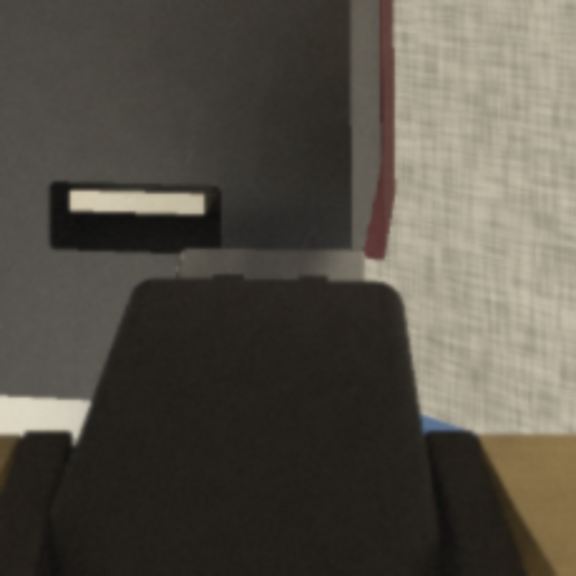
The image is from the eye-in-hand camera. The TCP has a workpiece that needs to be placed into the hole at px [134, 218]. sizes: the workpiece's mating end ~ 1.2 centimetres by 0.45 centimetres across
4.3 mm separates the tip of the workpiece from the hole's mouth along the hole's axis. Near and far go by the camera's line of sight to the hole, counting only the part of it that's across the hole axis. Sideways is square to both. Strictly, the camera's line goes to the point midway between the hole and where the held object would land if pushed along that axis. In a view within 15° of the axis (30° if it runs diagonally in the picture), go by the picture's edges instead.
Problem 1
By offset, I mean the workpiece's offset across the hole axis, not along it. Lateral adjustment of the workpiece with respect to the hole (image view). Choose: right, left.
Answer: Left
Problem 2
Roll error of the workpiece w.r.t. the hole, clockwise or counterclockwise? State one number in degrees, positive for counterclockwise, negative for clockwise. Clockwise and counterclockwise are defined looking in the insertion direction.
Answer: -1
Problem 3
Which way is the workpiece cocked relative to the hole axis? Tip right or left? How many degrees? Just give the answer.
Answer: left, 6°
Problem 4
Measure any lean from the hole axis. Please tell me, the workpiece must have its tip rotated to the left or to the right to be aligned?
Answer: To the right.
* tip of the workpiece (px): (273, 282)
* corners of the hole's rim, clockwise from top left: (48, 181), (221, 185), (221, 255), (49, 249)
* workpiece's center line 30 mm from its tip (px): (250, 530)
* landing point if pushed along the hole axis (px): (281, 262)
